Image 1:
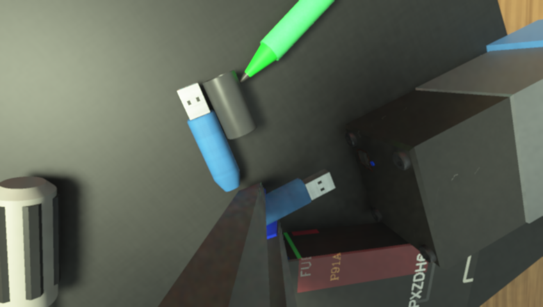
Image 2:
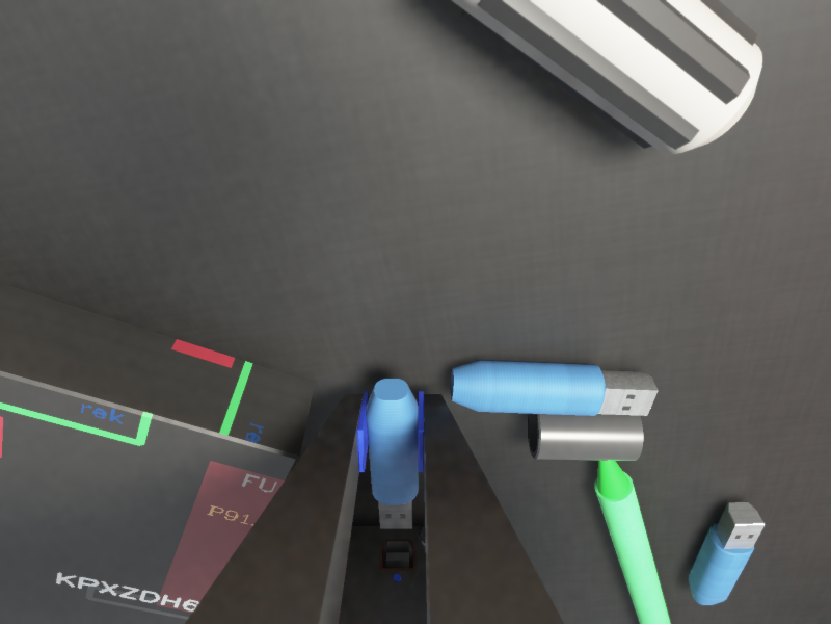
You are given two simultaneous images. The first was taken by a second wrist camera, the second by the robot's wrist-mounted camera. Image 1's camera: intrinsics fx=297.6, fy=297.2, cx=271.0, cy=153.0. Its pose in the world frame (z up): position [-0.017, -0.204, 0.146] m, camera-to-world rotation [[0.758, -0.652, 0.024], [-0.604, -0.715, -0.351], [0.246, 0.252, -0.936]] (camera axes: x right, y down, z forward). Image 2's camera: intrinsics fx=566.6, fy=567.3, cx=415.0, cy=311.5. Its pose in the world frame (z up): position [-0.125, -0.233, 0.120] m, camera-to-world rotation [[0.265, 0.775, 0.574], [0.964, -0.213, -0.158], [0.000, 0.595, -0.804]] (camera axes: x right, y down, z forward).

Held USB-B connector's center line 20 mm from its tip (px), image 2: [394, 466]
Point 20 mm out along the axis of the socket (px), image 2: [396, 511]
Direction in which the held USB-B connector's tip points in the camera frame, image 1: [0.89, -0.44, 0.11]
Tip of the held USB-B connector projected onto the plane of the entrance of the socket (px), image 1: [364, 158]
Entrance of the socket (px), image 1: [364, 159]
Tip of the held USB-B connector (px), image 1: [329, 177]
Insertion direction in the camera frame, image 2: [0.00, 0.80, 0.60]

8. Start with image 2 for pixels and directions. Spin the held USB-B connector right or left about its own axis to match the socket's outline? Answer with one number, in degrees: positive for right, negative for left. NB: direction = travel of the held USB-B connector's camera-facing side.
0
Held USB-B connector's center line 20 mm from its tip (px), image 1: [288, 198]

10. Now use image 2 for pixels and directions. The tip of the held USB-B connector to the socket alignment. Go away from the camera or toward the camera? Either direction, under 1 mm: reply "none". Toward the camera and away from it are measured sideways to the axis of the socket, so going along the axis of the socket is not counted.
none
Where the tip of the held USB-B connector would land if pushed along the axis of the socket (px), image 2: [398, 554]
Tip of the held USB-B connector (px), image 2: [396, 516]

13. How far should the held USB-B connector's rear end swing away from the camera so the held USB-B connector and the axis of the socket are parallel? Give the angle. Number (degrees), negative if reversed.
0

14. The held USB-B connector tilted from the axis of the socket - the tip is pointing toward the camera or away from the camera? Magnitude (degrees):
0°
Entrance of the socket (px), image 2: [397, 554]

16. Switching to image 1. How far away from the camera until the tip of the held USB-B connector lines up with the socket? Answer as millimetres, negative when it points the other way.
0
